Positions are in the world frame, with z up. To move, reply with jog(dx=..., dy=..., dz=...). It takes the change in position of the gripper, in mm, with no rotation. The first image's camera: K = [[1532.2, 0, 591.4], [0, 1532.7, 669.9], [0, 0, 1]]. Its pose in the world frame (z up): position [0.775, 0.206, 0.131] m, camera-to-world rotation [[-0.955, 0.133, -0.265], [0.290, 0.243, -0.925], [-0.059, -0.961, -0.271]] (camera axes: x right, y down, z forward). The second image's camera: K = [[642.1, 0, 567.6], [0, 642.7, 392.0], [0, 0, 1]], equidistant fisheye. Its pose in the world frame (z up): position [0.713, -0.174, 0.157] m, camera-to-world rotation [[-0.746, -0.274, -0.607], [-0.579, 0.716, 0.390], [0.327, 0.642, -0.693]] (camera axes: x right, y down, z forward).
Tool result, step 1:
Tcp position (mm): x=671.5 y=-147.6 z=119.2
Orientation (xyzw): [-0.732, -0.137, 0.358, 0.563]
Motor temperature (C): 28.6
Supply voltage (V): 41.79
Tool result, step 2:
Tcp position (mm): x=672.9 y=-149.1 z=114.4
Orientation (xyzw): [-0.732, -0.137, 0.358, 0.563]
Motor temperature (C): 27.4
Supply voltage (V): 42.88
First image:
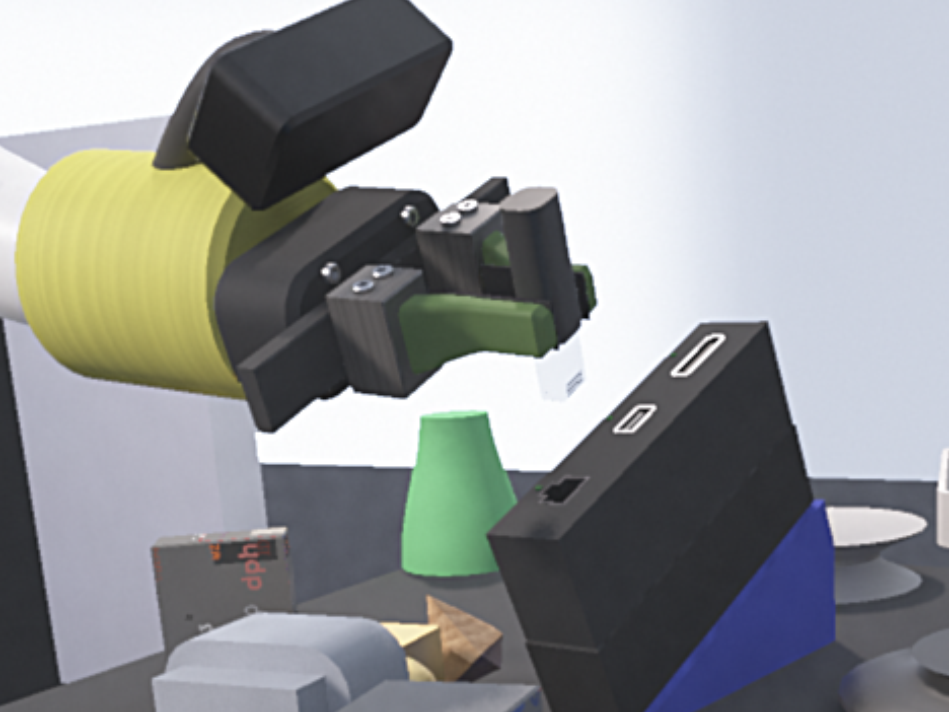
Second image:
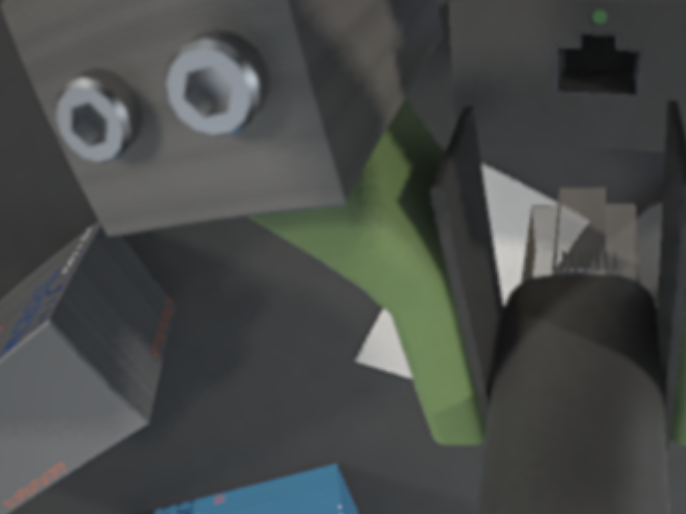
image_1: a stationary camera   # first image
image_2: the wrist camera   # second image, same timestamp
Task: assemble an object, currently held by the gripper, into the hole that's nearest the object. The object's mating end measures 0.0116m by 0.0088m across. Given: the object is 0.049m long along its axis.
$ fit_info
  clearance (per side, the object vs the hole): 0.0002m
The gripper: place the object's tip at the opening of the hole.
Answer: jog(dx=-2.8, dy=-16.1, dz=-27.1)
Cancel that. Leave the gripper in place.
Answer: jog(dx=0.0, dy=0.0, dz=0.0)
